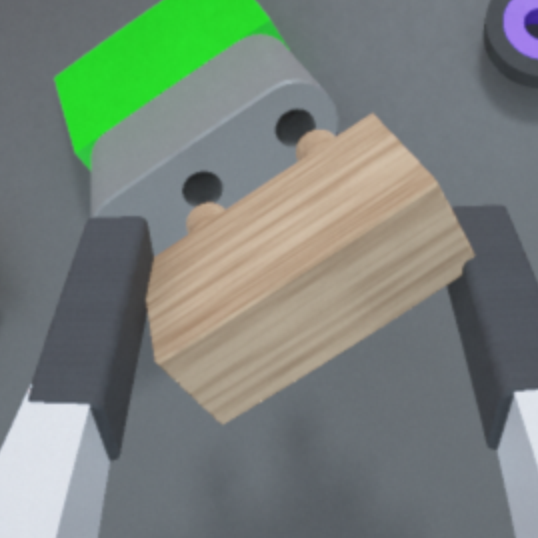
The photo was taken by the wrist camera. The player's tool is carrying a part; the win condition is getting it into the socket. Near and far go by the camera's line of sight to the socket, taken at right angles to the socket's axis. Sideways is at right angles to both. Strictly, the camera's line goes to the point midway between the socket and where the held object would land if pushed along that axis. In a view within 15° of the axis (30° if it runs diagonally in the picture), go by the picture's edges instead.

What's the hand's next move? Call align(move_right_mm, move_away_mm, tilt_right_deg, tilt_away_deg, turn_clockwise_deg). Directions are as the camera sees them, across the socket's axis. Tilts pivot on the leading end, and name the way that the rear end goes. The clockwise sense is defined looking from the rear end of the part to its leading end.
align(-0.1, 5.6, 0, 0, 0)

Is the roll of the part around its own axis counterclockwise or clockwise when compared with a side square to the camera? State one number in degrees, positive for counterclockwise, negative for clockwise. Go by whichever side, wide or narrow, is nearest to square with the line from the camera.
+9.2

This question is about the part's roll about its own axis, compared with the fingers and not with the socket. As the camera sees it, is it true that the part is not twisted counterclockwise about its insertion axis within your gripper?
No

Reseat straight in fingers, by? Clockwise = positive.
+28.7°
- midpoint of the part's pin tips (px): (261, 185)
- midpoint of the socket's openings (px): (248, 159)
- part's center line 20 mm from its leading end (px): (288, 241)
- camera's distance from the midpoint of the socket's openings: 15.3 cm
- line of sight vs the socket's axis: 27.3 degrees
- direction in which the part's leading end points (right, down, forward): [-0.24, -0.48, 0.84]
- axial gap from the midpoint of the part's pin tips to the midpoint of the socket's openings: 22.6 mm
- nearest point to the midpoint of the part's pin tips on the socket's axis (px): (272, 209)
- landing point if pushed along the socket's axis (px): (238, 137)
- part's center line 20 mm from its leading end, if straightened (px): (288, 241)
